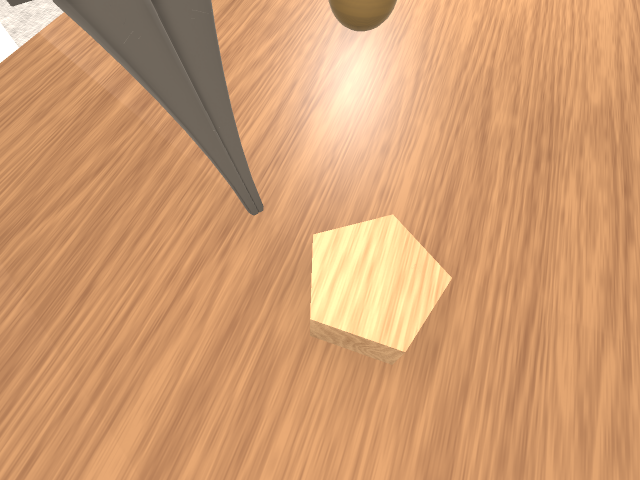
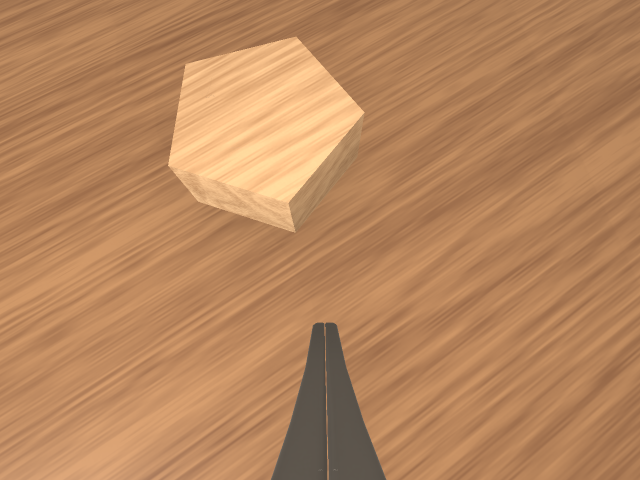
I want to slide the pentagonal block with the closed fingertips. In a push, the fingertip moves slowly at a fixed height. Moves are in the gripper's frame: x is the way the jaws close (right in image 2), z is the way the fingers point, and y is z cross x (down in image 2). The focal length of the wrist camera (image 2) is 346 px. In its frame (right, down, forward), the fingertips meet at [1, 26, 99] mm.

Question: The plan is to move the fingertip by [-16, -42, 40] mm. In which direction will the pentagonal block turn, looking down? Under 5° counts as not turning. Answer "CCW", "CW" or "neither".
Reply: neither

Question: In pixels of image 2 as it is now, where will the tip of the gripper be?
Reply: [273, 155]
